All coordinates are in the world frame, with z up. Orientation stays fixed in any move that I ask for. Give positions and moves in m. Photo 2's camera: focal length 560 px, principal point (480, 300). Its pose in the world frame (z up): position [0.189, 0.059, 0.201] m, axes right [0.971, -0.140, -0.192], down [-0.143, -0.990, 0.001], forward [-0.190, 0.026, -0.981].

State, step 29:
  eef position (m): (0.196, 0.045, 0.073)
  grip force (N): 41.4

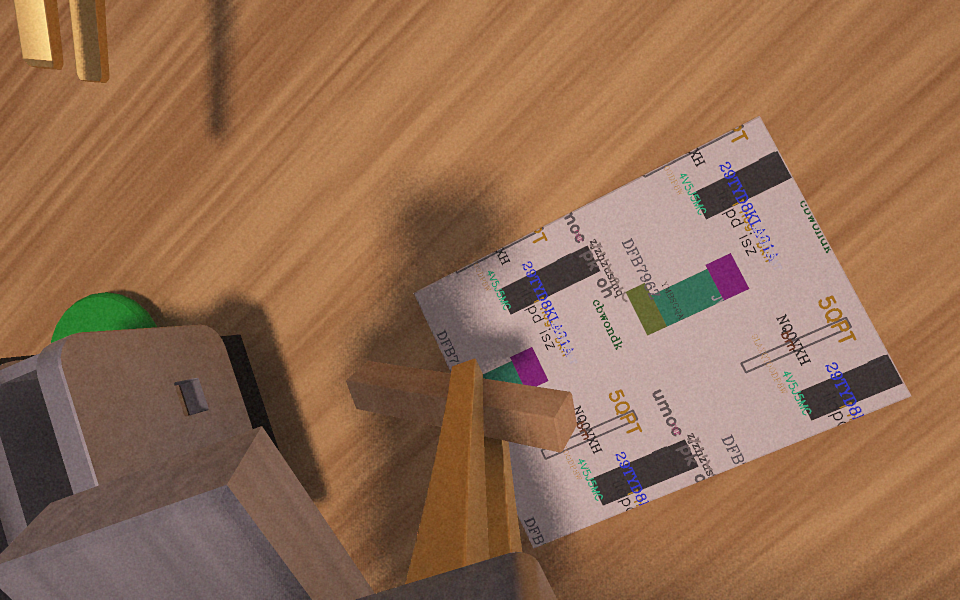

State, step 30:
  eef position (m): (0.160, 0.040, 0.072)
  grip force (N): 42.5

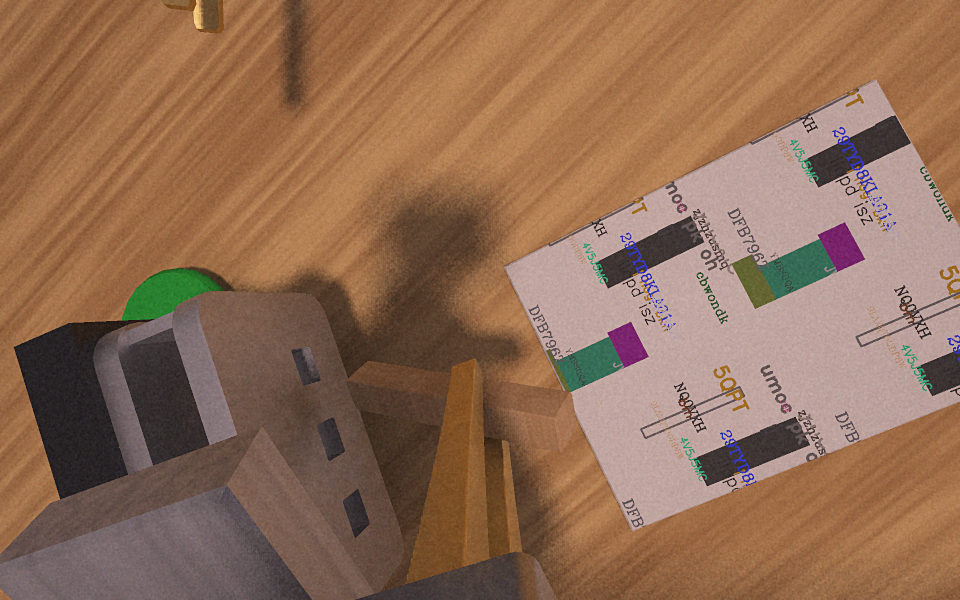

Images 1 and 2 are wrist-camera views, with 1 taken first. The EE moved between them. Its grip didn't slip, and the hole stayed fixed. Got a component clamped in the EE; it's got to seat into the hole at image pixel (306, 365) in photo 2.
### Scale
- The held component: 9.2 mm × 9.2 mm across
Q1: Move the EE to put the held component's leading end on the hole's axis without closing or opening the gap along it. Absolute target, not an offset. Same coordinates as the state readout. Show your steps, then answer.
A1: Now at (0.160, 0.040, 0.072)
Move by (-0.002, 0.009, 0.005)
x: 0.160 - 0.002 = 0.158
y: 0.040 + 0.009 = 0.049
z: 0.072 + 0.005 = 0.077
Answer: (0.158, 0.049, 0.077)
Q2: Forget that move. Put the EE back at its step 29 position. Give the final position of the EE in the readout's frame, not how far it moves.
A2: (0.196, 0.045, 0.073)
